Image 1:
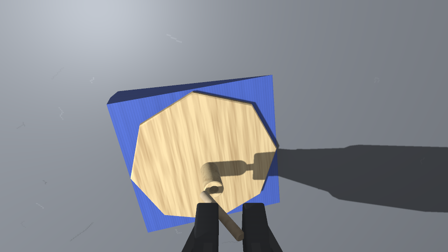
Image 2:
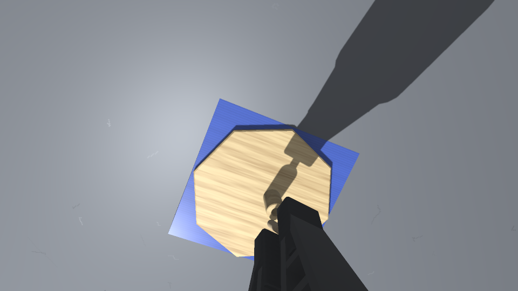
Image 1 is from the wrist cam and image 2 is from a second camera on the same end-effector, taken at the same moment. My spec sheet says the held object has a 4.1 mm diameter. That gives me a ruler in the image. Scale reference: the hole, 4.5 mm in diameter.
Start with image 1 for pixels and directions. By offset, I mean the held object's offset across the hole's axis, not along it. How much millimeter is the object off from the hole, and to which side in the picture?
6 mm to the left
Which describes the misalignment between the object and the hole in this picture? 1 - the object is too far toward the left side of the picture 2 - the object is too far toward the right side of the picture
1
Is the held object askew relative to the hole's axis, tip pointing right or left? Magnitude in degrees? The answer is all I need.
20° left
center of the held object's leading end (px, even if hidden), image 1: x=203, y=194
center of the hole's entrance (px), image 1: x=214, y=190
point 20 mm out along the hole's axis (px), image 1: x=221, y=217
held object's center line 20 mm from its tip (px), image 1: x=224, y=217
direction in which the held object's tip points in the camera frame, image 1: [-0.50, -0.32, 0.80]
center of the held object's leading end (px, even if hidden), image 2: x=270, y=223
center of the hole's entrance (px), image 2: x=275, y=212
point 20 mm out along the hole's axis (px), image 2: x=281, y=233
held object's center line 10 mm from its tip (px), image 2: x=276, y=227
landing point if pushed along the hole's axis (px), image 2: x=270, y=221
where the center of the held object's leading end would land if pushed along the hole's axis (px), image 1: x=202, y=191
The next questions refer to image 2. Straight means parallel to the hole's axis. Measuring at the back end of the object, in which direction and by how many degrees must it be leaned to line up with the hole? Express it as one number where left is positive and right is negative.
+12°
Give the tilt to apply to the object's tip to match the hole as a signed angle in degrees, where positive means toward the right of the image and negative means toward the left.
+12°
